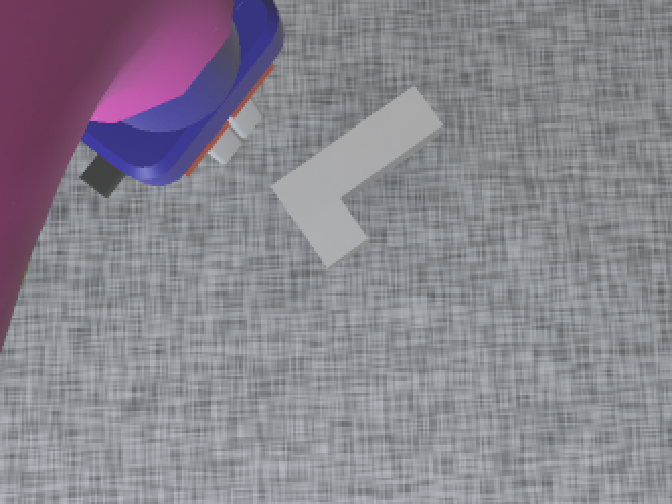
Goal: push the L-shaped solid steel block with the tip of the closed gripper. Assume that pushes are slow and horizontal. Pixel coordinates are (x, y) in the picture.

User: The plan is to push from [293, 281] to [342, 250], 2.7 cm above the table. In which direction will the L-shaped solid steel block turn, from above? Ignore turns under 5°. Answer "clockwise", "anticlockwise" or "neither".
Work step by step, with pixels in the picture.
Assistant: In the picture, it goes mostly right.
The center of mass is at [353, 175].
The push's line passes below the center of mass.
Pushing right, below the center of mass, turns it counterclockwise.
Answer: anticlockwise
